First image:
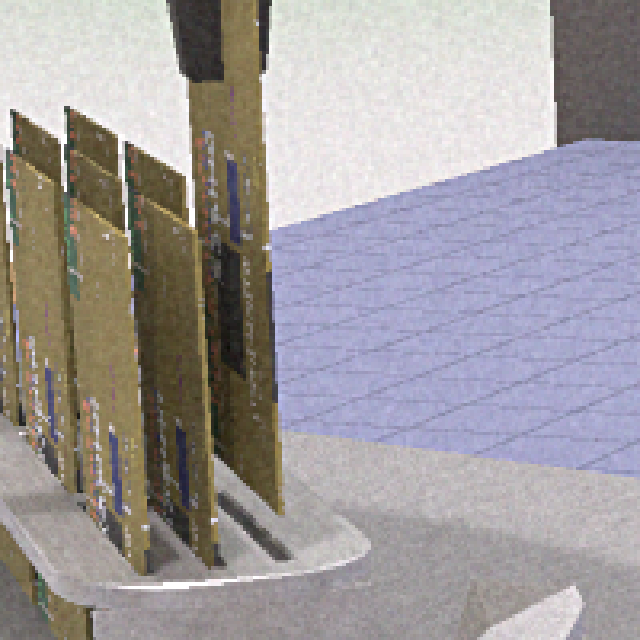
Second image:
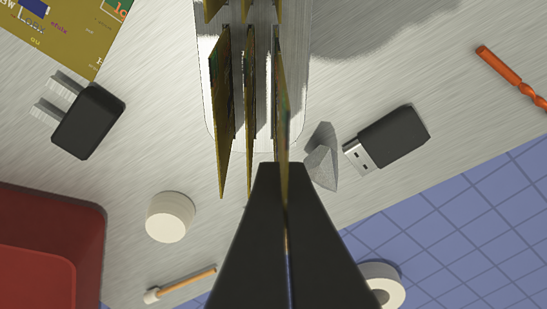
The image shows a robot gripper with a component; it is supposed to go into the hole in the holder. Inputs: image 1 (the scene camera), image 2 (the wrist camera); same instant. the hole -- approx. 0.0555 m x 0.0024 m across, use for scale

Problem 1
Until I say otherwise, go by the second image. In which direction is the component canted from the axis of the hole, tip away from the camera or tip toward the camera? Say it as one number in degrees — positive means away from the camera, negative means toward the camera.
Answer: 0
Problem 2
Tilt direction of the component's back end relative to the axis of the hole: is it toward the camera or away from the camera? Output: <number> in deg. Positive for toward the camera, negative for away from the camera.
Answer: 0
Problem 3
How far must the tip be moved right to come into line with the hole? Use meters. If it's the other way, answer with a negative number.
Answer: 0.0000
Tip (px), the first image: [245, 482]
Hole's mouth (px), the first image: [248, 523]
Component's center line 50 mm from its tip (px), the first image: [227, 170]
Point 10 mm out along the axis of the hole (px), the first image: [244, 462]
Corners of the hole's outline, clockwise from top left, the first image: [206, 490], [221, 489], [294, 559], [278, 560]
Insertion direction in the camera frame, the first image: [0.03, 0.96, 0.29]
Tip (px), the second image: [274, 90]
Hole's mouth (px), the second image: [274, 86]
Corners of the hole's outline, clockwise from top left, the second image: [272, 24], [278, 24], [276, 138], [271, 138]
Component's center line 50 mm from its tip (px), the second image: [279, 142]
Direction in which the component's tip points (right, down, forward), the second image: [-0.01, -0.52, 0.85]
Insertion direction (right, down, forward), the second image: [0.00, -0.51, 0.86]
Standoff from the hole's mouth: 0.0067 m
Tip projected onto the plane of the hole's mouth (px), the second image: [274, 85]
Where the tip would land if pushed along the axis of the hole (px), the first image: [247, 522]
